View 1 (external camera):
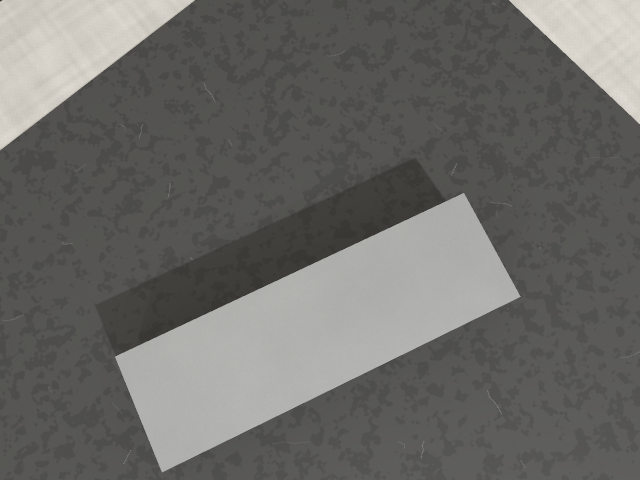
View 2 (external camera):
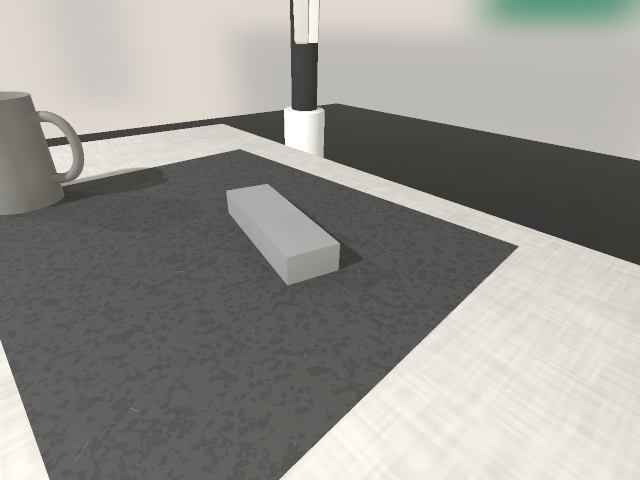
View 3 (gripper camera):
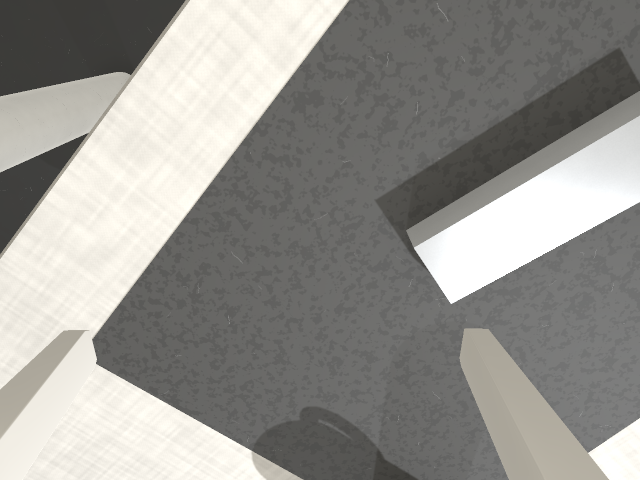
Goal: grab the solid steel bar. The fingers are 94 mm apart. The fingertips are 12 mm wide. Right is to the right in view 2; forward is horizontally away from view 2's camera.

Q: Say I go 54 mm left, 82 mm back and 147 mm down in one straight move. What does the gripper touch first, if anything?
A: The solid steel bar
